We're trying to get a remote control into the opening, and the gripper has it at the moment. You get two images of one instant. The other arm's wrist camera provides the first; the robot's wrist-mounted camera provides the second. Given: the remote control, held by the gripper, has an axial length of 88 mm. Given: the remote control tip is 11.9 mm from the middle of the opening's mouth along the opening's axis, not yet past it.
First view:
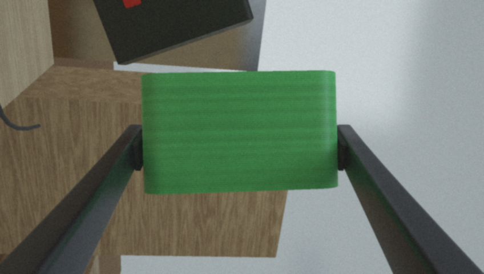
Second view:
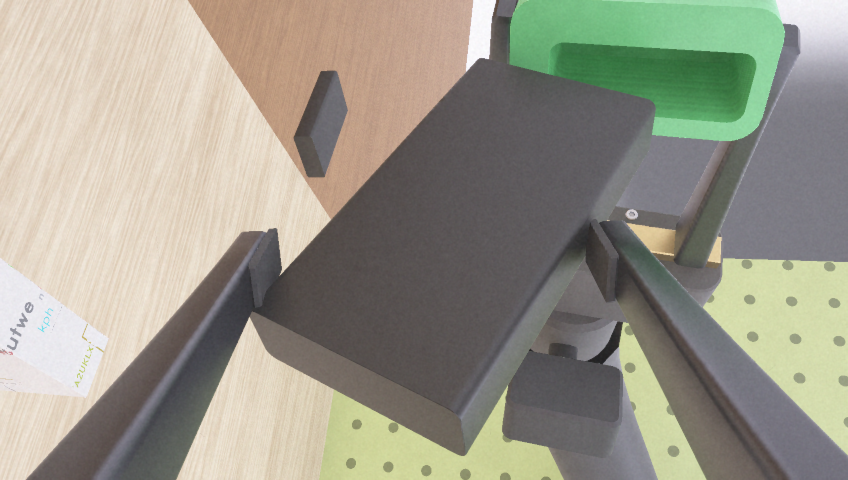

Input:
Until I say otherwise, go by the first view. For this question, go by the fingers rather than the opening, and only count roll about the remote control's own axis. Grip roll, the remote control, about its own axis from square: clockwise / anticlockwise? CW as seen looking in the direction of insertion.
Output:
anticlockwise

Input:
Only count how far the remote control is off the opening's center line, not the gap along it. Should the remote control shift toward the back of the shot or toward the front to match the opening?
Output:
Toward the back

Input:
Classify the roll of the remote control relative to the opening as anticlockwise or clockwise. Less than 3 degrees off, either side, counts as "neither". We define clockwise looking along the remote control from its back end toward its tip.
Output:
neither

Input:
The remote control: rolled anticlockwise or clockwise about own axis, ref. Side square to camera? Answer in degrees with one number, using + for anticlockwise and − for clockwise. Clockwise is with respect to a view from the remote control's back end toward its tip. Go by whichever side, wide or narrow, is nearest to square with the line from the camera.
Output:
-1

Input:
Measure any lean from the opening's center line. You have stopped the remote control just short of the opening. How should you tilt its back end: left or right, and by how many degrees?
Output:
Right, 18°

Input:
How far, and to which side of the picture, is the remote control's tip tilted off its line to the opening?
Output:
18° to the right

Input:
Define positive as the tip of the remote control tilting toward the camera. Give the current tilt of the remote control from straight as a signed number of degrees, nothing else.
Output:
-9

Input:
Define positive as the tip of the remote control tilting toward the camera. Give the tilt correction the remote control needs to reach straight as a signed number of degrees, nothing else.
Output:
9
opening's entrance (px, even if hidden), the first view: (246, 77)
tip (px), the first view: (187, 42)
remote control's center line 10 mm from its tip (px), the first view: (176, 13)
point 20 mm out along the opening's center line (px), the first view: (244, 19)
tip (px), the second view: (560, 104)
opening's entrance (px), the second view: (645, 82)
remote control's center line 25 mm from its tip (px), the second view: (513, 166)
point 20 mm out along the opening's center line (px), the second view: (643, 123)
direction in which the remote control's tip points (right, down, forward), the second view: [0.53, -0.67, 0.53]
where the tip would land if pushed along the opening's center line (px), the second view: (565, 82)
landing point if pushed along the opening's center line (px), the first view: (188, 78)

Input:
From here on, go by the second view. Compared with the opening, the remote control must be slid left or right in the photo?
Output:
Right

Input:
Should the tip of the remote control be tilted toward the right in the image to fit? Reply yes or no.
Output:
no

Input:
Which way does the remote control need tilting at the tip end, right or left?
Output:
Left
